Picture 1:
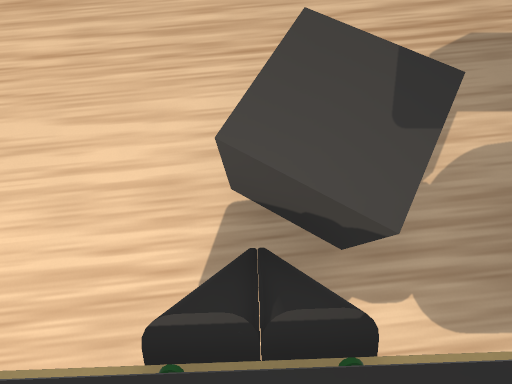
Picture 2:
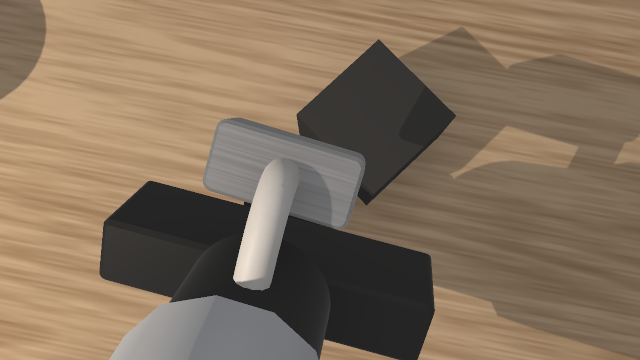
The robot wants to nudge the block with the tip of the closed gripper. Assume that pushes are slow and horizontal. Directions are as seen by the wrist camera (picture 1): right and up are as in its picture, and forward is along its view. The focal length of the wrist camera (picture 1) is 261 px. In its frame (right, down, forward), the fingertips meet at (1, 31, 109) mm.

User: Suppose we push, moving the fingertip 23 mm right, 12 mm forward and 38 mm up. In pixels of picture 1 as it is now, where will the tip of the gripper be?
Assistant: (307, 176)

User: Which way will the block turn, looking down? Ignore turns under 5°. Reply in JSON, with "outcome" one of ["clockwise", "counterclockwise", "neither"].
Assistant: {"outcome": "neither"}

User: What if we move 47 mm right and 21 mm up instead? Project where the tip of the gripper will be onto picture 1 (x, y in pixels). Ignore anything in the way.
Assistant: (370, 215)

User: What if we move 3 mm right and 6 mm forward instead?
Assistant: (264, 262)

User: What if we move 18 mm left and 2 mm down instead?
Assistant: (213, 272)
